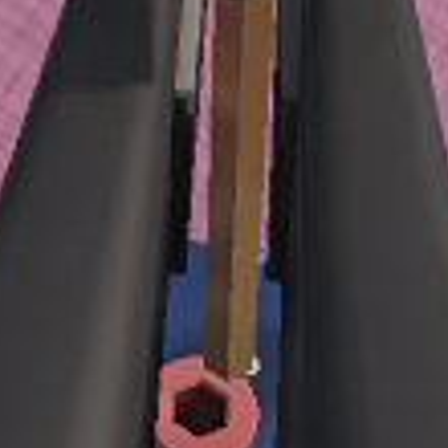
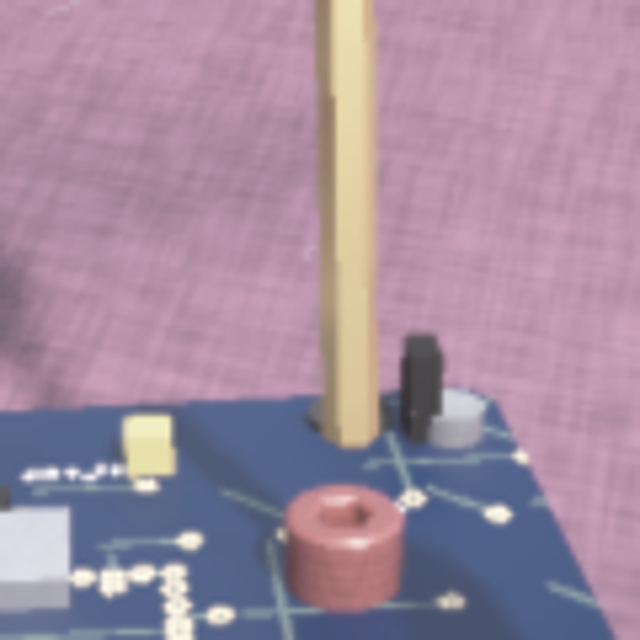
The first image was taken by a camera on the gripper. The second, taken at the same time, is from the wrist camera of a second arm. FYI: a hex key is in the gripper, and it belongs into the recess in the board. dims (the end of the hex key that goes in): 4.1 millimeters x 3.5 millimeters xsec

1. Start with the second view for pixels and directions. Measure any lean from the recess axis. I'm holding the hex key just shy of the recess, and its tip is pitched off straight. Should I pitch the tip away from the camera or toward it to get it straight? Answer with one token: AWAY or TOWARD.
AWAY
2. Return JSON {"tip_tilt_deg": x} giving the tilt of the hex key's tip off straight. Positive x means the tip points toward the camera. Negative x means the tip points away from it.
{"tip_tilt_deg": 6}
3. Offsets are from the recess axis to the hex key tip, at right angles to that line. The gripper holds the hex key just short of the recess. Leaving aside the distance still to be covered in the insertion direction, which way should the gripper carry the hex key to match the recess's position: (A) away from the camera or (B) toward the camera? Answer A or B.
A
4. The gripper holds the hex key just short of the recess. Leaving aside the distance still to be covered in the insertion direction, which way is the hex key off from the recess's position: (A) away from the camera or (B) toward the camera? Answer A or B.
B
